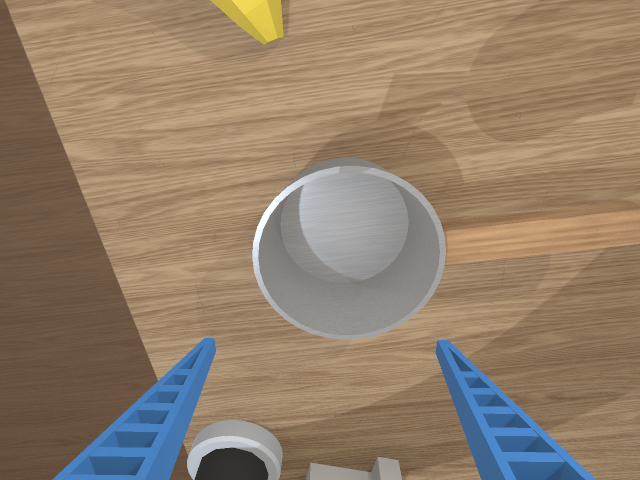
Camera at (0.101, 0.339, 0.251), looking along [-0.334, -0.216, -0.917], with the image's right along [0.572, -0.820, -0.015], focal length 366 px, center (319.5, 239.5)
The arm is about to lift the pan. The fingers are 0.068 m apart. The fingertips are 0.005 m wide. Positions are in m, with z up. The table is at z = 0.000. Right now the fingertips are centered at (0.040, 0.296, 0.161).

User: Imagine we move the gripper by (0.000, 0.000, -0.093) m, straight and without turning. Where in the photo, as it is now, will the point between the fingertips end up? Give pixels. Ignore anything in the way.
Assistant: (325, 231)

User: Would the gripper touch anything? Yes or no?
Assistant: No

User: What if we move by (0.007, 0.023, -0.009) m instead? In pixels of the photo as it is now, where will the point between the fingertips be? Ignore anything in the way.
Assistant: (276, 277)

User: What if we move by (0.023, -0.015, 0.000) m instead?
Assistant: (410, 319)
